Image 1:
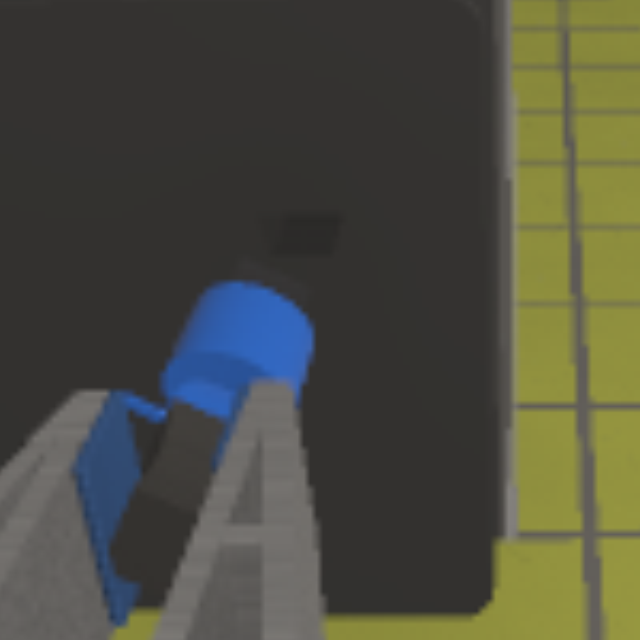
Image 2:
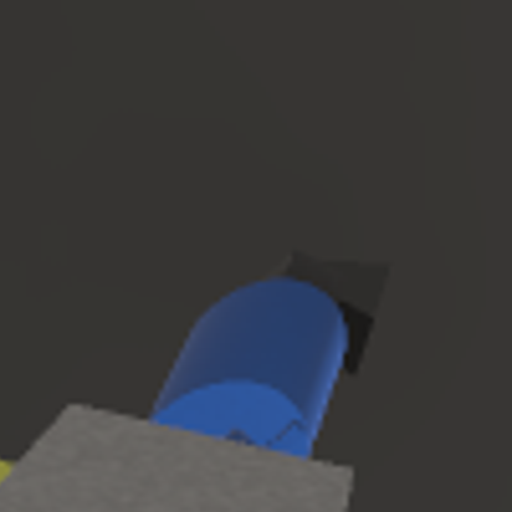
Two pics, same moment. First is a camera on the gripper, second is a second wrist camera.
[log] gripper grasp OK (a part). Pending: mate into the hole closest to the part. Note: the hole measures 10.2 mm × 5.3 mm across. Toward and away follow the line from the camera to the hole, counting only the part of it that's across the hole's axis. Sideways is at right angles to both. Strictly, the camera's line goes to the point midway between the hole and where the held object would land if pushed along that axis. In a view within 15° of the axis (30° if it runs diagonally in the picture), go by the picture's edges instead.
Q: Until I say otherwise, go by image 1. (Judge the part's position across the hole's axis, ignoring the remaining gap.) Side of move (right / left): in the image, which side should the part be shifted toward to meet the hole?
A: Right
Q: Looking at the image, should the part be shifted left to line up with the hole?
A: No
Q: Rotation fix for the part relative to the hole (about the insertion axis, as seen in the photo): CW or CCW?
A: CCW
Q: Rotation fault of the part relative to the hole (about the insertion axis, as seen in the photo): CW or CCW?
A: CW
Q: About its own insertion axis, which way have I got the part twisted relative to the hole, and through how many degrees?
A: Clockwise, through 27 degrees.
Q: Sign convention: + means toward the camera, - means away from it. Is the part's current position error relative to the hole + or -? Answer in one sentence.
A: The error is -.
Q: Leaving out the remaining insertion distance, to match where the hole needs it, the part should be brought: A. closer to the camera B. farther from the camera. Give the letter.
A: A
